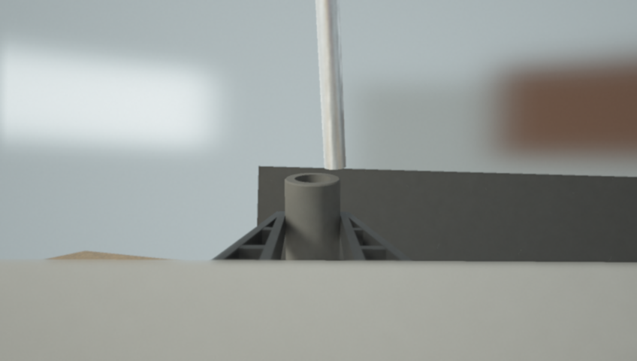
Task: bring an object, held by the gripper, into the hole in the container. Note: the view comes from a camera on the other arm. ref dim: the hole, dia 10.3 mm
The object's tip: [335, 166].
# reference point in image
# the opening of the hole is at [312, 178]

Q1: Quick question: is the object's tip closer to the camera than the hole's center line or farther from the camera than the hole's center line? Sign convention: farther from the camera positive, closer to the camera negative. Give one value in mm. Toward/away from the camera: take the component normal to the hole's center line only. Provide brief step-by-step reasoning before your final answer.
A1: Tip at [335, 166], hole at [312, 178]
Gap along the axis ≈ 3.2 mm
Pushed straight in, it lands at [335, 177]
Its miss has a component of 0.8 px farther from the camera
Scale that way ≈ 0.78 px/mm
Offset = 0.8 / 0.78 = 1.0 mm
Answer: +1.0

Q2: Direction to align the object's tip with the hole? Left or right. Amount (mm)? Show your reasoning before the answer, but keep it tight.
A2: Tip at [335, 166], hole at [312, 178]
Gap along the axis ≈ 3.2 mm
Pushed straight in, it lands at [335, 177]
Its miss has a component of 22.5 px right
Scale that way ≈ 3.5 px/mm
Offset = 22.5 / 3.5 = 6.4 mm
Answer: left, 6.4 mm

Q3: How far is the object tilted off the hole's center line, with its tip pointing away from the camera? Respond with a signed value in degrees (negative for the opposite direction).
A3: +3

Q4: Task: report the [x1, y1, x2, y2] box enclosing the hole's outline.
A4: [294, 174, 330, 182]

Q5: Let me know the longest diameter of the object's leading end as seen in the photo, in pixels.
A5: 22 px

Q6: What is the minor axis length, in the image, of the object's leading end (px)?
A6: 5 px

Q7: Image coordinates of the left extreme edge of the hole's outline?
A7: [294, 178]

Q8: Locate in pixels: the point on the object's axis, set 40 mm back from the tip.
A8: [328, 18]

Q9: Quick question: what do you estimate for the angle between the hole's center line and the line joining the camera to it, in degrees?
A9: 77°

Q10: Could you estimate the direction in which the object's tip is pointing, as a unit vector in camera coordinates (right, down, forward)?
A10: [0.05, 0.96, 0.27]

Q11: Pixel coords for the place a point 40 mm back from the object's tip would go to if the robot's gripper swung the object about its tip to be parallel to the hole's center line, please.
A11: [336, 18]
